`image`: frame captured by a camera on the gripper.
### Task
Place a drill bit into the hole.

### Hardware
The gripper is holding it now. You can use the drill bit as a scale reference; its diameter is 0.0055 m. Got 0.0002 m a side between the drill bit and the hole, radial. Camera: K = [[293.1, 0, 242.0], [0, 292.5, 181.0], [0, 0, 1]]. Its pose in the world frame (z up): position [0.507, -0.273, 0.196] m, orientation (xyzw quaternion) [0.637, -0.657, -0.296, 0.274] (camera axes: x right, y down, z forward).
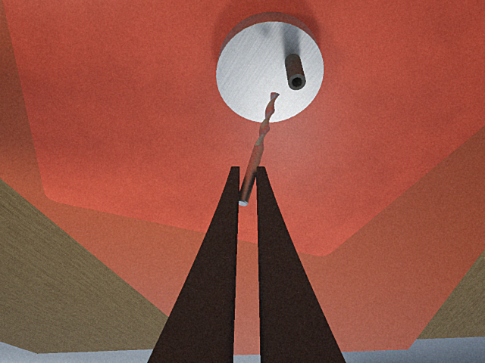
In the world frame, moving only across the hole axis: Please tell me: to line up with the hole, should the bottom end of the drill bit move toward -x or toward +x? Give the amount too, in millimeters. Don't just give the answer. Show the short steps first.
Move to the right ≈ 13.1 mm, along [0.21, -0.98, 0.00]
Move away from the viewer ≈ -3.0 mm, along [-0.98, -0.21, 0.00]
x: 13.1 × 0.21 + -3.0 × -0.98 = 5.7 mm
Answer: +x, 5.7 mm

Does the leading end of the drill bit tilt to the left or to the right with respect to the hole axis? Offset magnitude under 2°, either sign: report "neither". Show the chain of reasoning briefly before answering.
Leading end at (275, 93)
50 mm back along its center line: (254, 163)
If it were straight, that would be at (281, 151)
The difference has a component of 30.2 px to the left
At about 2.09 px/mm, that's 30.2 / 2.09 = 14.4 mm
Its tail end leans asin(14.4 / 50) = 17° that way, so its leading end points to the right
Answer: Right

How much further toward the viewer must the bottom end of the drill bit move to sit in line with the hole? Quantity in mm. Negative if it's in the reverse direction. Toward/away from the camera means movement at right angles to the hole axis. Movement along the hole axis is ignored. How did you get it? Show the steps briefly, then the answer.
Leading end at (275, 93), hole at (297, 82)
Gap along the axis ≈ 2.1 mm
Pushed straight in, it lands at (274, 92)
Its miss has a component of 4.7 px away from the viewer
Scale that way ≈ 1.56 px/mm
Offset = 4.7 / 1.56 = 3.0 mm
Answer: 3.0

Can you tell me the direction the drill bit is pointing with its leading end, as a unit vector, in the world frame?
[0.20, -0.25, -0.95]

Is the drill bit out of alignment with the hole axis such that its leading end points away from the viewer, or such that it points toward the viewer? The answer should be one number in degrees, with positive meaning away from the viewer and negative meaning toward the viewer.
-9

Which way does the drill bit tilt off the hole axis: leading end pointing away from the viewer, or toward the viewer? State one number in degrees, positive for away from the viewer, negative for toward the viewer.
-9

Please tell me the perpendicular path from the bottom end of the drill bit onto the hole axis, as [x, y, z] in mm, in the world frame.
[5.7, -12.2, 0.0]

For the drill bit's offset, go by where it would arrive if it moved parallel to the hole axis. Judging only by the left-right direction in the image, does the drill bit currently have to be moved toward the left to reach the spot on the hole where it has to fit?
No

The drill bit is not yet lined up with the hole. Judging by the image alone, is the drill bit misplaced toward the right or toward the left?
Toward the left
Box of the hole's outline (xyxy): [291, 77, 302, 87]
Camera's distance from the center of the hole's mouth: 17.8 cm
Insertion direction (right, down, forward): [0.02, -0.74, 0.67]
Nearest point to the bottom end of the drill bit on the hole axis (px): (297, 84)
